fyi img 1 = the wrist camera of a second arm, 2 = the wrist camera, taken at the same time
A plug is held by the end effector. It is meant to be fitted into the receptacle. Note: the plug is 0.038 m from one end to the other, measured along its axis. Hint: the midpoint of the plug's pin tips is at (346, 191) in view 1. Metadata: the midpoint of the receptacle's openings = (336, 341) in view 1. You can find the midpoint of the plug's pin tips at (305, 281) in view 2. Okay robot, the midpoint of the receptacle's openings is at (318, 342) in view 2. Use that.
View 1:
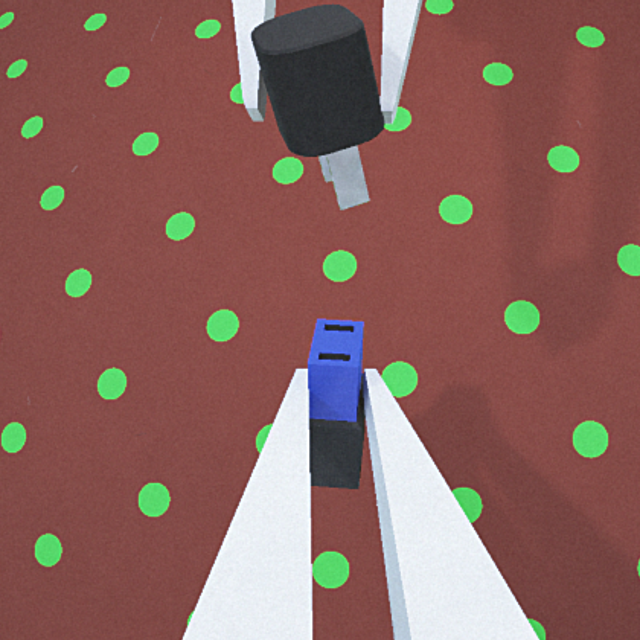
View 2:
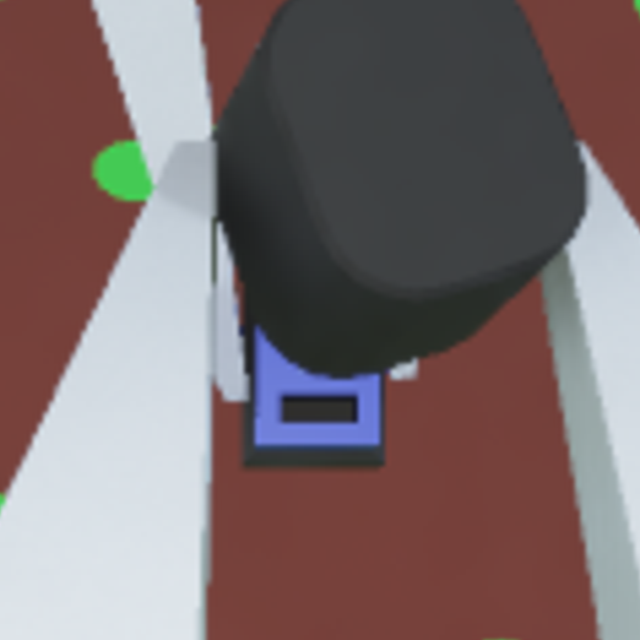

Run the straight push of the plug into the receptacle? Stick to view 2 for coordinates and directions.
Not yet. Swing the plug's tail end 11 degrees to the left and 11 degrees toward the bottom of the picture, pivoting on its tip. Roll it 19 degrees clockwise, as seen from its tail end. Shift the plug 2.1 mm to the right and 2.0 mm toward the bottom of the picture. Then slide it straight in.

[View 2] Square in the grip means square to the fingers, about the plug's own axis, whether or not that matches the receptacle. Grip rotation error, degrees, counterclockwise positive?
+20°

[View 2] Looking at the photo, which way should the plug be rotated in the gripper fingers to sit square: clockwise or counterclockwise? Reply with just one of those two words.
clockwise
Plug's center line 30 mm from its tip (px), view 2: (397, 160)
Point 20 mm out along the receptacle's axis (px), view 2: (323, 326)
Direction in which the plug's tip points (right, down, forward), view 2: [-0.17, 0.28, 0.94]
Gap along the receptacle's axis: 40.8 mm
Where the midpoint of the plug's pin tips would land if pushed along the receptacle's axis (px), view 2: (297, 322)
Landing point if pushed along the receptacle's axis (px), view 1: (344, 346)

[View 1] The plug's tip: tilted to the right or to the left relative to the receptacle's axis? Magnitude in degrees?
Right, 12 degrees

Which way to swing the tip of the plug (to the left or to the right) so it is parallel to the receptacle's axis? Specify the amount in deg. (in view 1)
Left, 12 degrees
